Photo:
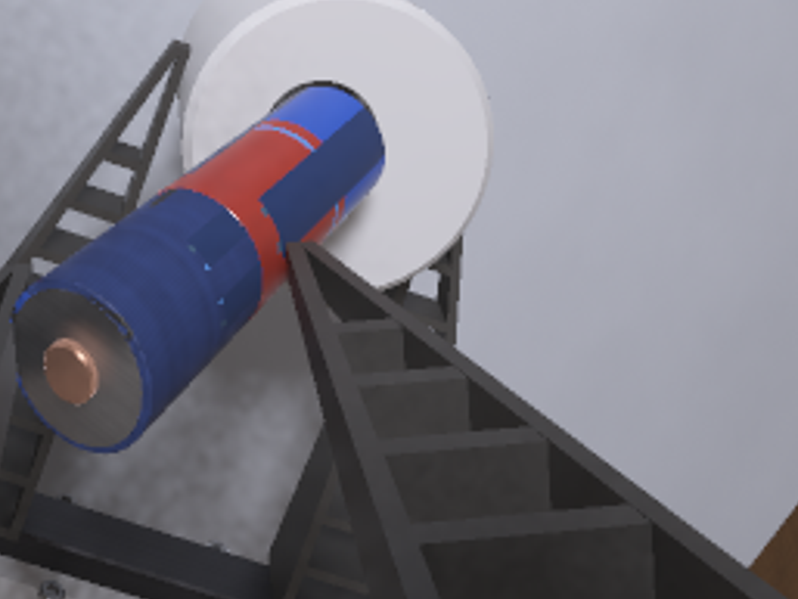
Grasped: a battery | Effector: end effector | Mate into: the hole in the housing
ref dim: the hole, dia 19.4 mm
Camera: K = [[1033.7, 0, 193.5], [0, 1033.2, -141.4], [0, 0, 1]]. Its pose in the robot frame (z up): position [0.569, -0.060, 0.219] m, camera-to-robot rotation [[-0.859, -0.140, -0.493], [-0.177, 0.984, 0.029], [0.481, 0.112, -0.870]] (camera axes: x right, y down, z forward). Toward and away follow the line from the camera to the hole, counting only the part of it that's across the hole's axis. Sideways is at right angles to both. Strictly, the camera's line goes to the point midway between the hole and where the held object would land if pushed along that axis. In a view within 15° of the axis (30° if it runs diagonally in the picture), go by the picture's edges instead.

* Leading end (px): (330,143)
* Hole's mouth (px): (320,138)
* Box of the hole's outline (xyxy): [262, 80, 378, 196]
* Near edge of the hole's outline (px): (293,87)
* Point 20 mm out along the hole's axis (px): (342,180)
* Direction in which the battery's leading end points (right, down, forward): [0.51, -0.12, 0.85]
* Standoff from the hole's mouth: 9.9 mm
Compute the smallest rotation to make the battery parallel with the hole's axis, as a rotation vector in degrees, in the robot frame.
[10, -31, -5]
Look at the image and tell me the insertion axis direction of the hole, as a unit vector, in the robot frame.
[-0.45, 0.00, -0.89]
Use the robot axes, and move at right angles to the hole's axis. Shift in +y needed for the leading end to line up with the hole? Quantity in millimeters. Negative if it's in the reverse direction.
2.3
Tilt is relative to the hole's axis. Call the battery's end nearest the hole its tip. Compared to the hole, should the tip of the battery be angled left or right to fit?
Left.
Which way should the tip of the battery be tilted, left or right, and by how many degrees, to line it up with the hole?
Left, 31 degrees
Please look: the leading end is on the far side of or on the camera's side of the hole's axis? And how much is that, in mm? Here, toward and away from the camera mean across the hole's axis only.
2.1 mm to the camera's side
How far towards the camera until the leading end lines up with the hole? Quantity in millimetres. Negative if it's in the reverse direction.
-2.1
